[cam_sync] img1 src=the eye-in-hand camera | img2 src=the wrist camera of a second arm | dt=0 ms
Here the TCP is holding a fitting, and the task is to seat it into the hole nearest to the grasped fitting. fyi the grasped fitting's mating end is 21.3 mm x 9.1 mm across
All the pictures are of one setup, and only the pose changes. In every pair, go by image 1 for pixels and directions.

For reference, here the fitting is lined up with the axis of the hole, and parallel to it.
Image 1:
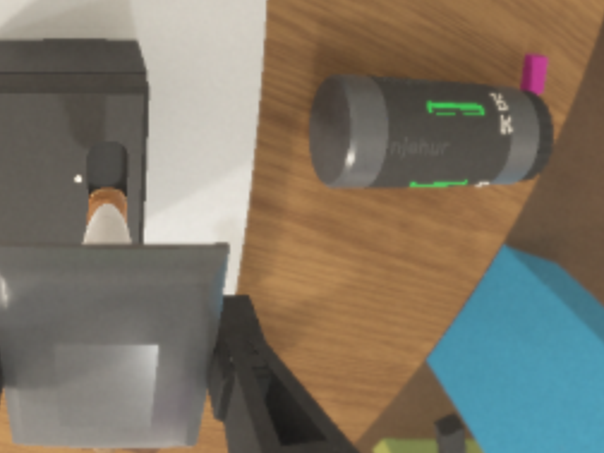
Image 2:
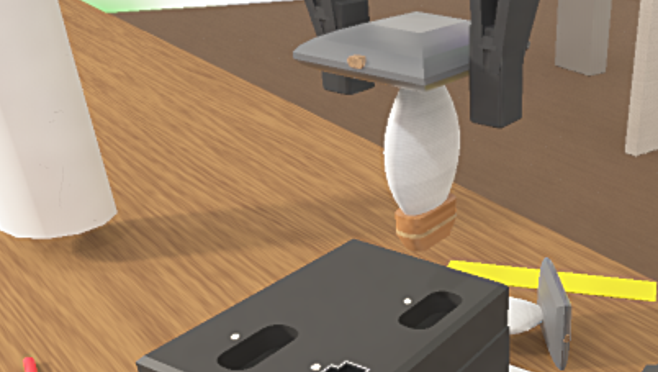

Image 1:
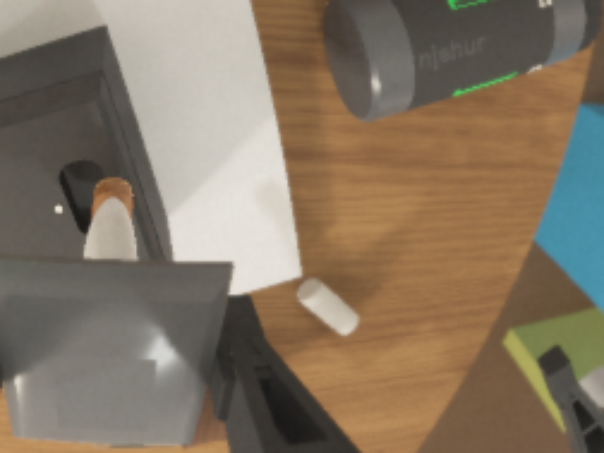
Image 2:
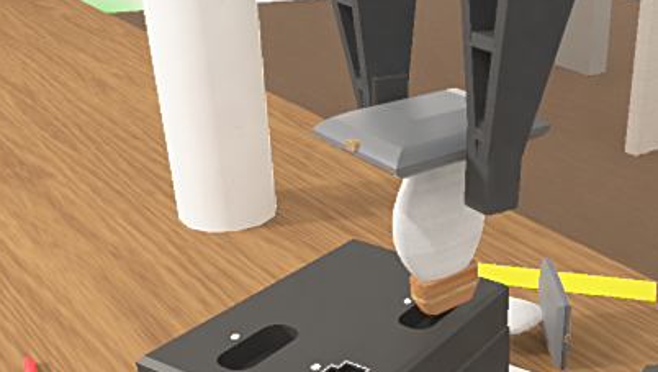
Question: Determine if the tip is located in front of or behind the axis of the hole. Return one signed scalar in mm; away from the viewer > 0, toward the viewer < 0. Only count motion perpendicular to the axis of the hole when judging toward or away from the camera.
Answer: -1.7

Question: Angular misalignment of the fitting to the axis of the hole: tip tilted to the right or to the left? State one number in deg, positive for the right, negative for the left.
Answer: 1

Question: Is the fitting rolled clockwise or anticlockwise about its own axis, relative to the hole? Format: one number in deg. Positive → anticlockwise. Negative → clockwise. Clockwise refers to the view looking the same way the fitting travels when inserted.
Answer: -19

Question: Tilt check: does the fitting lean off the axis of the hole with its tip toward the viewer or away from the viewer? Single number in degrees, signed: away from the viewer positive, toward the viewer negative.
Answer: -2

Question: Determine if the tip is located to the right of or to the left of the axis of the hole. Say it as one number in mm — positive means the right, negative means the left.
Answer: 5.9

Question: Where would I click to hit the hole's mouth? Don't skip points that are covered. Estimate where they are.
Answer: (90,200)

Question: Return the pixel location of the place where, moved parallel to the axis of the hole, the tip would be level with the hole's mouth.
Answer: (112,196)

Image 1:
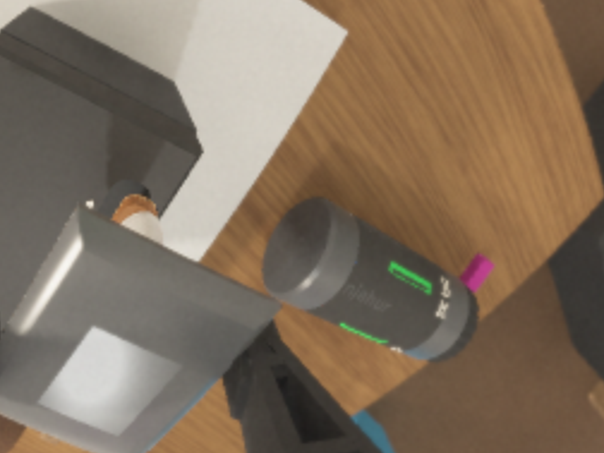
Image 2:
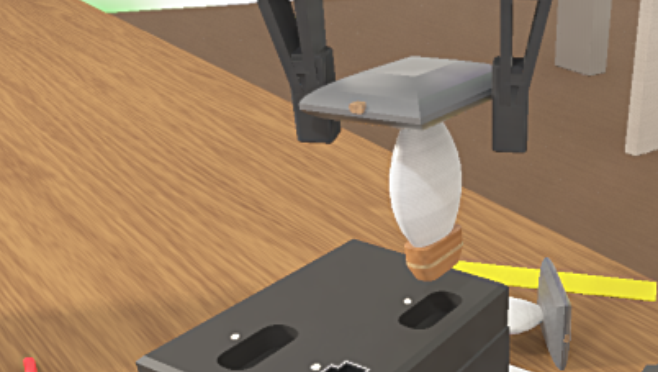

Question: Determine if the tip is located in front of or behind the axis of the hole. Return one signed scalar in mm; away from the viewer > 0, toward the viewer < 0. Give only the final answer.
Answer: -4.6

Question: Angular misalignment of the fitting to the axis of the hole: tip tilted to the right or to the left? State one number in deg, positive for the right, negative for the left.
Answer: 4

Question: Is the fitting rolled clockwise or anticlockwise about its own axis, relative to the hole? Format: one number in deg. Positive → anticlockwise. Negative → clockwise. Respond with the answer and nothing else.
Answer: 0

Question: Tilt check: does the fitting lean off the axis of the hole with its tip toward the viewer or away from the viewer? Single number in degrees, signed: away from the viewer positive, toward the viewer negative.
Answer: 2

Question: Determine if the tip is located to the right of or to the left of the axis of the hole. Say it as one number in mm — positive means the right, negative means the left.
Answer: 2.1

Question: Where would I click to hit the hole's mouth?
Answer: (117,216)

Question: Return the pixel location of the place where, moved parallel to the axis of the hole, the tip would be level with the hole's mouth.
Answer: (124,201)

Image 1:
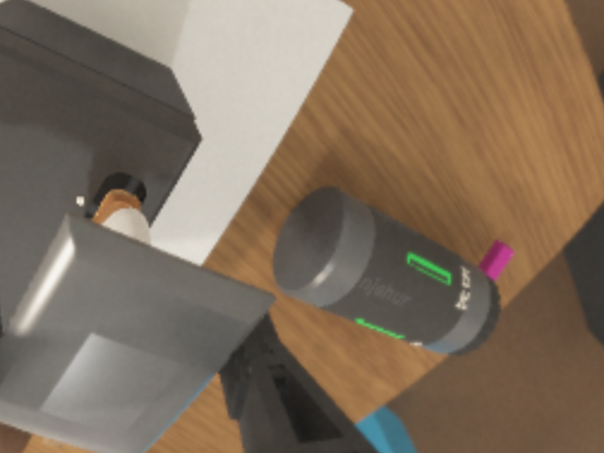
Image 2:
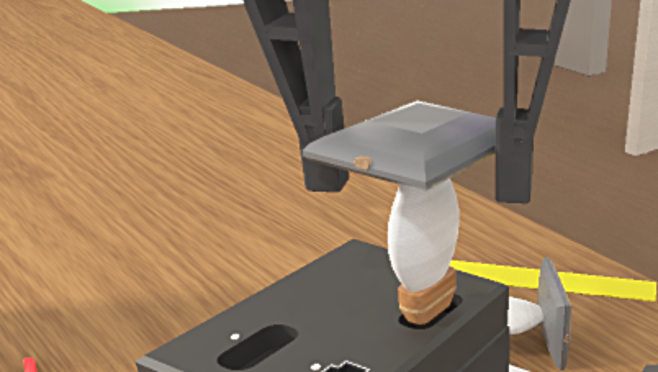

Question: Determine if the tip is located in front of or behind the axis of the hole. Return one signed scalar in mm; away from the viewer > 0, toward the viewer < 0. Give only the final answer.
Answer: 0.9

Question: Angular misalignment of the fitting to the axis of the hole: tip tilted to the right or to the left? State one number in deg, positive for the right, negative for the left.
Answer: 0

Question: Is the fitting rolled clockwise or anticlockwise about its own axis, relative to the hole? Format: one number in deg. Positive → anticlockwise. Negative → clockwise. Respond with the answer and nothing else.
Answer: 0

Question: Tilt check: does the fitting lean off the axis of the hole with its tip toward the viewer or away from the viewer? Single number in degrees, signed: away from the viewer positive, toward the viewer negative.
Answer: 0

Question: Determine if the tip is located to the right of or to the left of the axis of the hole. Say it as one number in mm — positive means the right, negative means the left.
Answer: -0.5

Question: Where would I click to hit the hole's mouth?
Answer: (111,213)

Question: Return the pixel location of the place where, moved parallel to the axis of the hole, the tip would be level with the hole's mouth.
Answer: (109,217)
